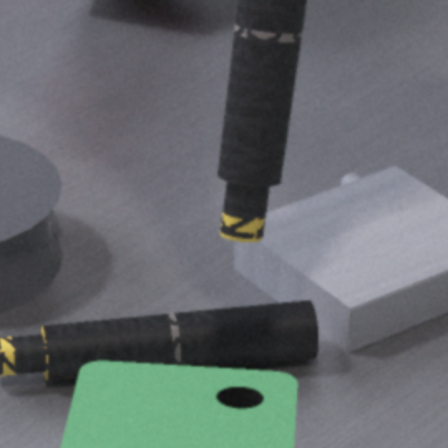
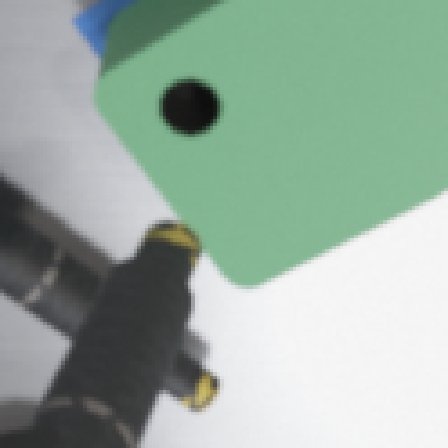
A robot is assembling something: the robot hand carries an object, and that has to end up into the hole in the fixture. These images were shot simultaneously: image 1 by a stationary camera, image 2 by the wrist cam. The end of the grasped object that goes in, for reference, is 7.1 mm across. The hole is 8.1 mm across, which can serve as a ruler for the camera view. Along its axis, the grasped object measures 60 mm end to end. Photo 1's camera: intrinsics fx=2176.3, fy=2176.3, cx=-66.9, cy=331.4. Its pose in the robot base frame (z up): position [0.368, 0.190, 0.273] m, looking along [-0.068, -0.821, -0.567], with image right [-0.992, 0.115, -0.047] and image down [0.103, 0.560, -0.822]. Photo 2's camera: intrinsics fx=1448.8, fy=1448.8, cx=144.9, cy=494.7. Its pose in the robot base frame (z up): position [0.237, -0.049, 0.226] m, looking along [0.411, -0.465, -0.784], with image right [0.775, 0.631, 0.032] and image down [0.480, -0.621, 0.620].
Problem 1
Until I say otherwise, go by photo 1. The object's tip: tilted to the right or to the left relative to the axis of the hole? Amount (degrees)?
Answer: left, 5°

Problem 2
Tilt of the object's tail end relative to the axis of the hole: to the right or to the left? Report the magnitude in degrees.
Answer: right, 5°

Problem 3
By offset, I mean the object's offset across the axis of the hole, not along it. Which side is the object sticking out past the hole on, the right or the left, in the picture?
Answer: left

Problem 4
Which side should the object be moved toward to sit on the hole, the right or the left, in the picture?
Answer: right

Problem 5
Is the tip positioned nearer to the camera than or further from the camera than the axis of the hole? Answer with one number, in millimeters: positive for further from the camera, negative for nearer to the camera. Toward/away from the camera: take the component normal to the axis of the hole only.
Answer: 1

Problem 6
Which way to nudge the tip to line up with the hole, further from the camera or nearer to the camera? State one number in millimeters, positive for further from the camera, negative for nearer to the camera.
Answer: -1

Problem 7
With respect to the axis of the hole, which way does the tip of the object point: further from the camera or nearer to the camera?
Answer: nearer

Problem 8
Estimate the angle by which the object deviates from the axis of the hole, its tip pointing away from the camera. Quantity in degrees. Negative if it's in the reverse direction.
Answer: -10
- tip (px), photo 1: [241, 236]
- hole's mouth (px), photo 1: [239, 397]
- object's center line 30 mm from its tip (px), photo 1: [265, 55]
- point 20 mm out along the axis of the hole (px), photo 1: [244, 290]
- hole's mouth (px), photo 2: [190, 107]
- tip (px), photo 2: [172, 244]
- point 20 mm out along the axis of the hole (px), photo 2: [179, 191]
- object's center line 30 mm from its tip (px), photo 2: [93, 418]
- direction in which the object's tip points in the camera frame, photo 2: [0.27, -0.68, 0.68]
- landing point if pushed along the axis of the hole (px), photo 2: [189, 116]
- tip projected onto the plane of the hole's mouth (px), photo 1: [234, 395]
